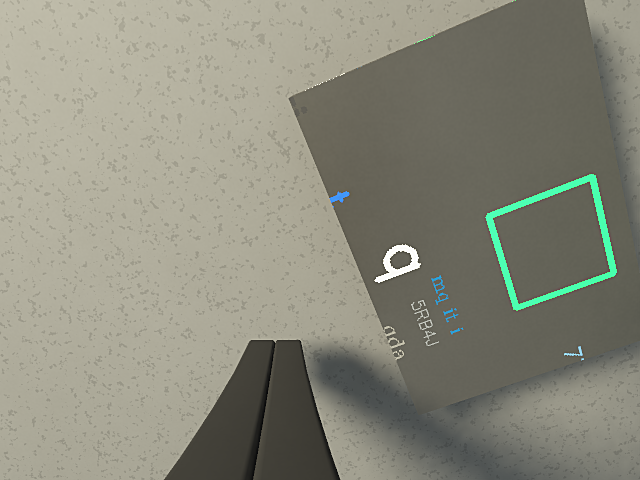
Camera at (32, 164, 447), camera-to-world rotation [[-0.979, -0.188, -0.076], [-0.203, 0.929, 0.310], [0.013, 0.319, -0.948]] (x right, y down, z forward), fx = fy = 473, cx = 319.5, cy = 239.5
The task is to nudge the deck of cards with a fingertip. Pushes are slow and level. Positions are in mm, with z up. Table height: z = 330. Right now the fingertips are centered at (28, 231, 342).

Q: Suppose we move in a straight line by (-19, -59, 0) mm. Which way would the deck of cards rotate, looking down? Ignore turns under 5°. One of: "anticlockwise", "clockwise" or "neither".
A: clockwise

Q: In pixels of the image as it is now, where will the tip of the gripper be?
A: (406, 142)

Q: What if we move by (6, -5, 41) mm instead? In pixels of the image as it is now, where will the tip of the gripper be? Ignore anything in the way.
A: (231, 459)

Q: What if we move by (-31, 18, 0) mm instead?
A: (377, 433)
